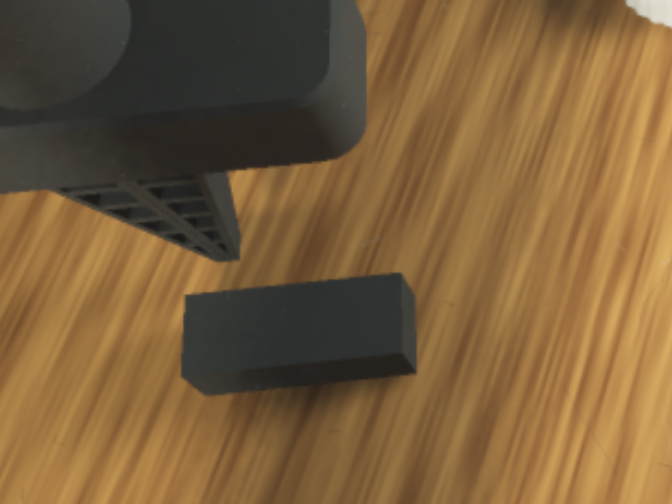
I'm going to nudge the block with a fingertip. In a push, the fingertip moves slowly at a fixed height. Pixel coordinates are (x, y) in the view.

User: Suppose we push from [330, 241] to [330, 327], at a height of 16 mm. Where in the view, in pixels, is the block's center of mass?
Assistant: [302, 334]

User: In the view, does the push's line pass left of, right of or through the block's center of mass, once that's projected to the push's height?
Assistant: Right of it

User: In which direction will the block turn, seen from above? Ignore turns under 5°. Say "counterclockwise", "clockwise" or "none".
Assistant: clockwise
